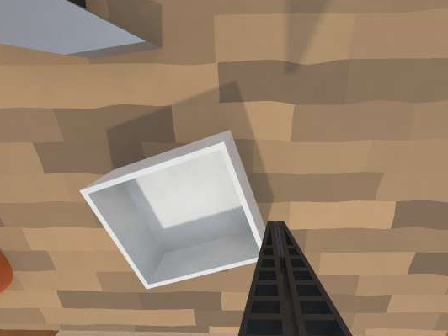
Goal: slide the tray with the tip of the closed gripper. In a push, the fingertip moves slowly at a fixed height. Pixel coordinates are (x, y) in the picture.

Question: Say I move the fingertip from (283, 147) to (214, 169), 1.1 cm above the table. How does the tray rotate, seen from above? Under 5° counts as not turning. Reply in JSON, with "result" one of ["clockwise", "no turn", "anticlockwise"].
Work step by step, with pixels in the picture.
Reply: In the picture, it goes mostly left.
The center of mass is at (188, 209).
The push's line passes above the center of mass.
Pushing left, above the center of mass, turns it counterclockwise.
Answer: {"result": "anticlockwise"}
